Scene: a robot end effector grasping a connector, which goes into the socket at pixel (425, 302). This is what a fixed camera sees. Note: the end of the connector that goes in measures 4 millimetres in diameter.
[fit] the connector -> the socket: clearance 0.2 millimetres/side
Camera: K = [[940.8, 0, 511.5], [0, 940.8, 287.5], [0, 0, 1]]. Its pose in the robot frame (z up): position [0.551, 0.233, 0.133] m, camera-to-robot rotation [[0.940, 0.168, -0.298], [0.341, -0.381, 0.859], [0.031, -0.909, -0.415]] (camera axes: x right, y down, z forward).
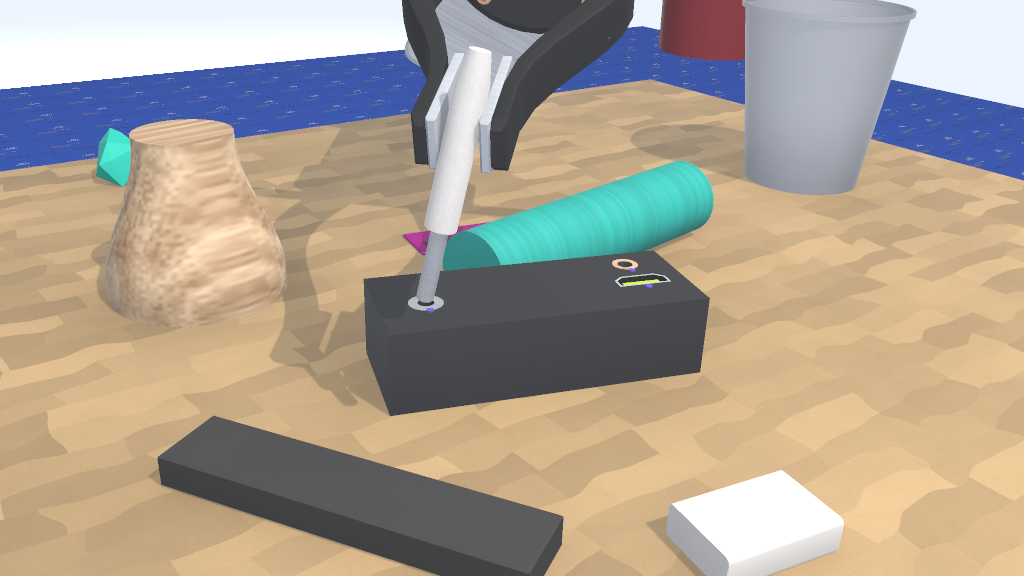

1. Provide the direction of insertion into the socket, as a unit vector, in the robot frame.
[0.00, 0.00, -1.00]
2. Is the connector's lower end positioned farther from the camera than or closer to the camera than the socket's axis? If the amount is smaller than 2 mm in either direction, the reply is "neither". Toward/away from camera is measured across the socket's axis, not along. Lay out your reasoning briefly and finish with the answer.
Leading end at [424, 300], socket at [425, 302]
Gap along the axis ≈ 17.1 mm
Pushed straight in, it lands at [424, 366]
Its miss has a component of 63.0 px closer to the camera
Scale that way ≈ 1.83 px/mm
Offset = 63.0 / 1.83 = 34.4 mm
Answer: Closer
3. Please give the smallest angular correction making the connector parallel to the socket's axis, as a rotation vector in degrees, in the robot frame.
[4, -11, 0]
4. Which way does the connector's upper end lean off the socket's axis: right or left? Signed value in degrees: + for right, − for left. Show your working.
Leading end at [424, 300]
50 mm back along its center line: [472, 86]
If it were straight, that would be at [422, 79]
The difference has a component of 49.6 px right
At about 4.88 px/mm, that's 49.6 / 4.88 = 10.2 mm
Its upper end leans asin(10.2 / 50) = 12° that way, so its leading end points left
Answer: 12
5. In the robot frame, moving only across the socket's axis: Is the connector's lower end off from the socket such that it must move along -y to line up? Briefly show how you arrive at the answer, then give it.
Move right ≈ 0.4 mm, along [0.91, 0.42, 0.00]
Move farther from the camera ≈ 34.5 mm, along [-0.42, 0.91, 0.00]
y: 0.4 × 0.42 + 34.5 × 0.91 = 31.6 mm
Answer: No
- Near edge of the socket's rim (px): [425, 306]
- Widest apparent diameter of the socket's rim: 17 px
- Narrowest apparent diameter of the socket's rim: 7 px
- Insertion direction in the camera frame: [-0.03, 0.91, 0.42]
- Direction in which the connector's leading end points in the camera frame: [-0.23, 0.89, 0.40]
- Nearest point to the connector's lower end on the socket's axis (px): [425, 243]
